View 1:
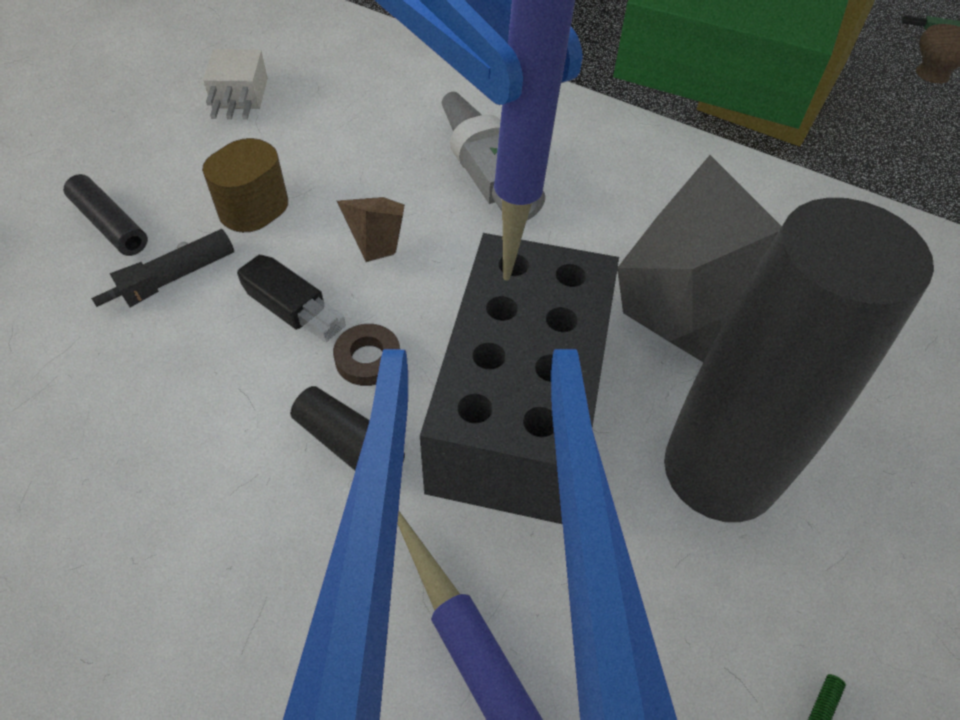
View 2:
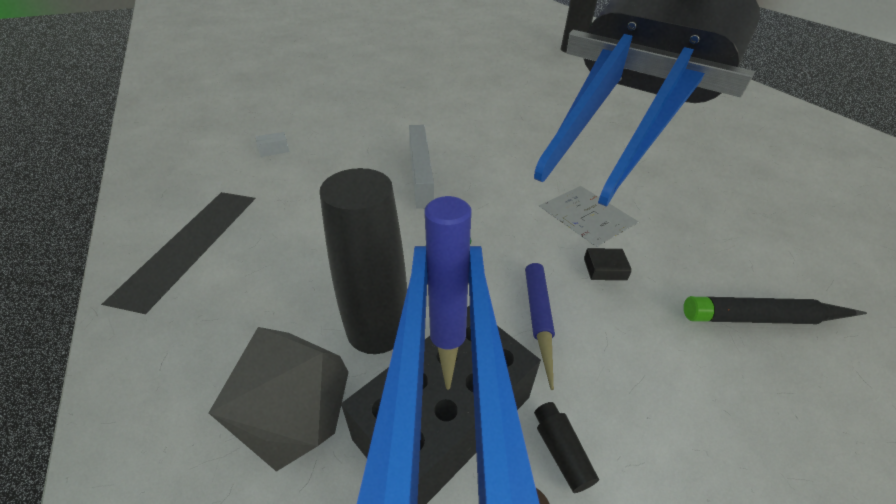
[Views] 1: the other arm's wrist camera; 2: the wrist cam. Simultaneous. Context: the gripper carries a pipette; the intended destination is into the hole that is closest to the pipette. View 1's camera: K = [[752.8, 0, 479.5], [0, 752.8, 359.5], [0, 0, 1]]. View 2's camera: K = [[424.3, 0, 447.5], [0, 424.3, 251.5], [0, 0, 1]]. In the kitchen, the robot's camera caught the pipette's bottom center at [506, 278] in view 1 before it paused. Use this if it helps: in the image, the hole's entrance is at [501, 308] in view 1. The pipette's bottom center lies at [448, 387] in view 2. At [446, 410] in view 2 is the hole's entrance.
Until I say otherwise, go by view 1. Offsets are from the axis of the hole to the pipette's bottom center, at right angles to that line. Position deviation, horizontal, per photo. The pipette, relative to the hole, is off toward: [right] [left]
Right
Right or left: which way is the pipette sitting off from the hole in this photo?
right
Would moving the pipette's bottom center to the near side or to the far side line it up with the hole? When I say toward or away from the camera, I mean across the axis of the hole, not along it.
far side
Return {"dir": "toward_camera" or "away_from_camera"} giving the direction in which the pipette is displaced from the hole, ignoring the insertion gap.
{"dir": "toward_camera"}
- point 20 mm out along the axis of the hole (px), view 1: [504, 269]
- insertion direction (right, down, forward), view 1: [-0.03, 0.58, 0.81]
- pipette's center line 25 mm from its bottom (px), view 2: [448, 355]
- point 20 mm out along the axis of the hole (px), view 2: [446, 389]
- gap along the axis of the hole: 17.9 mm
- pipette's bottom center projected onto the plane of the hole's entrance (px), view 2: [447, 406]
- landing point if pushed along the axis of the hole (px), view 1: [503, 312]
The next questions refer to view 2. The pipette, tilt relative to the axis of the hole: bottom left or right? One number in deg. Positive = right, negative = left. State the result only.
1
